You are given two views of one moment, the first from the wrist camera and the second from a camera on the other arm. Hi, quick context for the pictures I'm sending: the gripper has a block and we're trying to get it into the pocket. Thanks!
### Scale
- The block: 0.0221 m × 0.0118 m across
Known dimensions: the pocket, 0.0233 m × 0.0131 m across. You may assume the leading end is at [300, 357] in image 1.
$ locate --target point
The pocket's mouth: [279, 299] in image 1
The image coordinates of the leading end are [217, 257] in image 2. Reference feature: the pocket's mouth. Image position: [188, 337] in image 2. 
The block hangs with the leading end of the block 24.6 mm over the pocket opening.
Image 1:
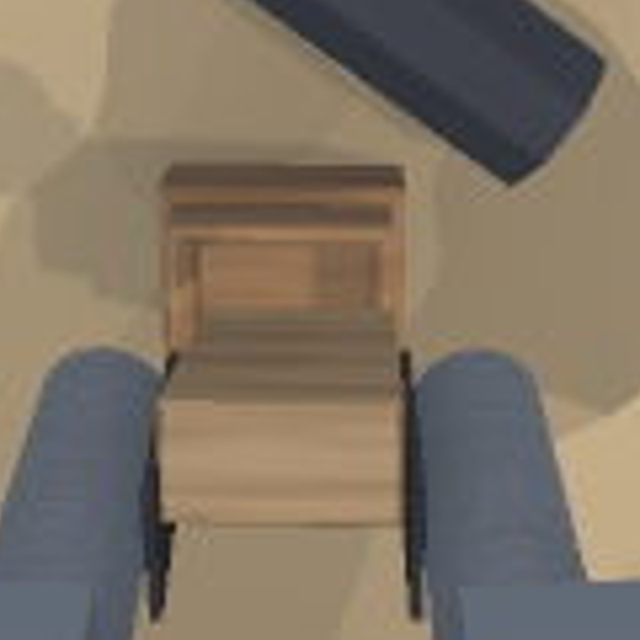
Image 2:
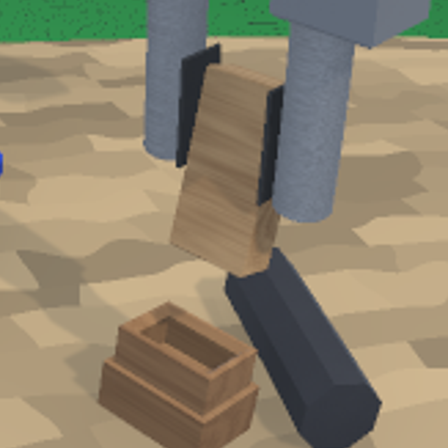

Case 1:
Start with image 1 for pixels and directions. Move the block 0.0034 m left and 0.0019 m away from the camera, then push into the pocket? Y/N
No. Tilt the block's rear end 9° away from the camera, pivoting on its leading end. Then make that move, and slide it straight in.
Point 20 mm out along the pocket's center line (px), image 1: [272, 354]
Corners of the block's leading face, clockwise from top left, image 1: [211, 311], [390, 313], [389, 401], [212, 399]
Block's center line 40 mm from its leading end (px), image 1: [283, 450]
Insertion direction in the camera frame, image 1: [-0.04, -0.13, 0.99]
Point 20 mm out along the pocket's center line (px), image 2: [199, 269]
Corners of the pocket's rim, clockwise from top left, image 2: [137, 326], [170, 309], [238, 348], [207, 367]
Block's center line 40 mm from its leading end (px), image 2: [254, 98]
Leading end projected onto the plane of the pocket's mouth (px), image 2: [202, 341]
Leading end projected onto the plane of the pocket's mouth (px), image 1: [305, 288]

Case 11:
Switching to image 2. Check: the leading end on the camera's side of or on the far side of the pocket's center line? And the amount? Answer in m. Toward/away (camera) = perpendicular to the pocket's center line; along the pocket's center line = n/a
Camera's side, 0.0007 m

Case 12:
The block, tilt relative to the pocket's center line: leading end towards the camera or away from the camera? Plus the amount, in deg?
Towards, 8°

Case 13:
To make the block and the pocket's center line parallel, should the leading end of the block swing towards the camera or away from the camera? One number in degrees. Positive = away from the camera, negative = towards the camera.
8
